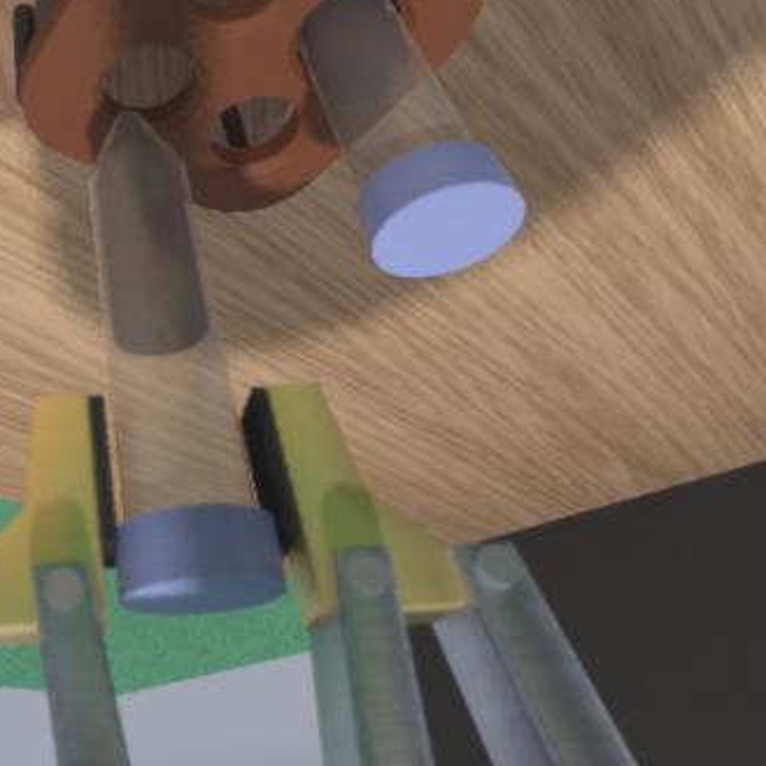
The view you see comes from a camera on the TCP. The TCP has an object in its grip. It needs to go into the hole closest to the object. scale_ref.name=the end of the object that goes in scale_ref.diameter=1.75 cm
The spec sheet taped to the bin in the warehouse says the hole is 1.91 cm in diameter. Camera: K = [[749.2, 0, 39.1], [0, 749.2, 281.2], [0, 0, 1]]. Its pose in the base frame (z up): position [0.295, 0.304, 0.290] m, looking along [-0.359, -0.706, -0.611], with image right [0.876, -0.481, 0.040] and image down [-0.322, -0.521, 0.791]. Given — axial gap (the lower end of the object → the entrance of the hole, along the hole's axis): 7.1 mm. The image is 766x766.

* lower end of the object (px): [127, 118]
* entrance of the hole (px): [150, 93]
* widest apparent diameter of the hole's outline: 98 px
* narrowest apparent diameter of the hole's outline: 75 px
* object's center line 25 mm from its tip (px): [143, 219]
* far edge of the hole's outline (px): [156, 129]
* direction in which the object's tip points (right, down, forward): [-0.04, -0.82, 0.57]
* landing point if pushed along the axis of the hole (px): [123, 95]
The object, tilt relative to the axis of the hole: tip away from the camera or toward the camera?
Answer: toward
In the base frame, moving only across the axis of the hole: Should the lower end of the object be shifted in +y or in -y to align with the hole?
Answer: -y
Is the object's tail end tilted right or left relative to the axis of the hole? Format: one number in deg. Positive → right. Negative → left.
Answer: -1
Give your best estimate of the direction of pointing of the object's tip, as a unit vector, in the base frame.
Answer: [0.02, 0.04, -1.00]
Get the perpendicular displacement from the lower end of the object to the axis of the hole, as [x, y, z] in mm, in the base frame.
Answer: [4.9, -2.3, 0.0]
